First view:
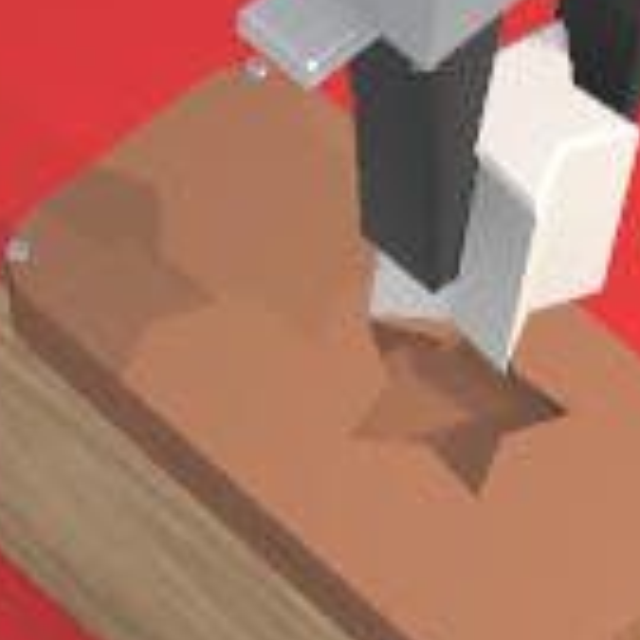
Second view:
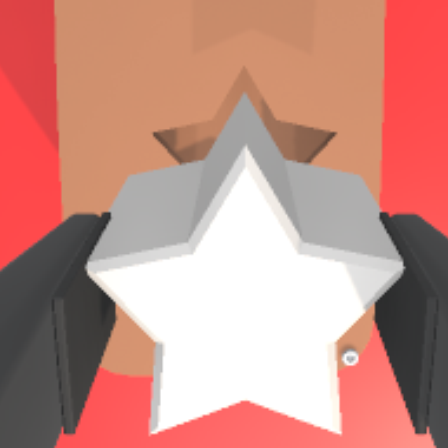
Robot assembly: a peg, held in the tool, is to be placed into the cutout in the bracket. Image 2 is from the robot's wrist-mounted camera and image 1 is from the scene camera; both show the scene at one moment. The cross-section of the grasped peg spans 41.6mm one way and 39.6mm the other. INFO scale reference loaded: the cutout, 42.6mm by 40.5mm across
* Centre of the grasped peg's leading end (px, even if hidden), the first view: (477, 273)
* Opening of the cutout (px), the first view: (454, 393)
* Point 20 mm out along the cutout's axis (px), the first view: (465, 335)
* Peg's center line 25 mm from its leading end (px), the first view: (493, 192)
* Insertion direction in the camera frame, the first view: [-0.08, 0.57, 0.82]
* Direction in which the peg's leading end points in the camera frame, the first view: [-0.09, 0.57, 0.81]
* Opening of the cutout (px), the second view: (244, 162)
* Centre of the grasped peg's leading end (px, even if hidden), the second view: (244, 210)
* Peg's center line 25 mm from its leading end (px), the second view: (245, 254)
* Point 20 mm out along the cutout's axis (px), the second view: (244, 183)
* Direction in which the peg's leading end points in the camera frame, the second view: [0.00, -0.19, 0.98]
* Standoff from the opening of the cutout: 40.0 mm
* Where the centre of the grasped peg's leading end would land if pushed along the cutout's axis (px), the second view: (244, 162)
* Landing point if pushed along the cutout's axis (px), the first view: (454, 393)
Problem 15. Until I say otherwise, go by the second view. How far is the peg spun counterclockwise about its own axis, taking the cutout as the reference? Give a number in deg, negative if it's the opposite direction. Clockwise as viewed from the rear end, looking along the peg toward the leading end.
0
